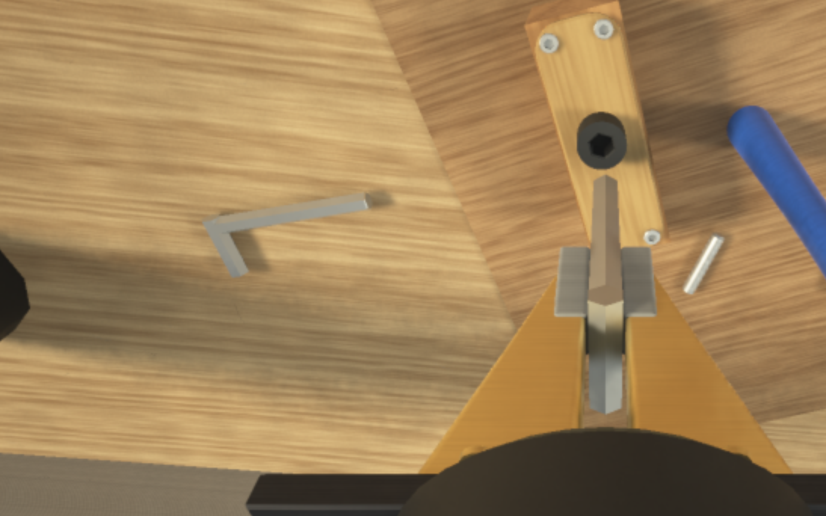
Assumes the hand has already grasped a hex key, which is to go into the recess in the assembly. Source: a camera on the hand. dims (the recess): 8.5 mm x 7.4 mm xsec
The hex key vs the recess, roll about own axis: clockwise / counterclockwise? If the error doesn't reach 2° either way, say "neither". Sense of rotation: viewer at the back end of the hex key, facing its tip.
clockwise
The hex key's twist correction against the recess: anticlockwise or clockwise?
The twist correction is anticlockwise.
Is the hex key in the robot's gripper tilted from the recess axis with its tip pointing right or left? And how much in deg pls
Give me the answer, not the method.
right, 2°
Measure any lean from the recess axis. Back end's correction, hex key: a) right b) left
a
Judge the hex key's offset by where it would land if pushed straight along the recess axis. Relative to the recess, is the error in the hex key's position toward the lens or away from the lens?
Away from the lens
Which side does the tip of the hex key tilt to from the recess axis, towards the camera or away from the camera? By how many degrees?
away, 1°
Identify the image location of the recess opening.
[601, 146]
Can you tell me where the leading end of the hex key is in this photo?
[605, 186]
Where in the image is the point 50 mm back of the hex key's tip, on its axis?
[605, 268]
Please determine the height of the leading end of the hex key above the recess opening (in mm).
27 mm
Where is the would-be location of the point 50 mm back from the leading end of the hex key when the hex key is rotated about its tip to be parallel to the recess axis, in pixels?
[611, 272]
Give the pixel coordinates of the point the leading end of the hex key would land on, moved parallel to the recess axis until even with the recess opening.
[603, 154]
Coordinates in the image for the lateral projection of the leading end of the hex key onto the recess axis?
[603, 177]
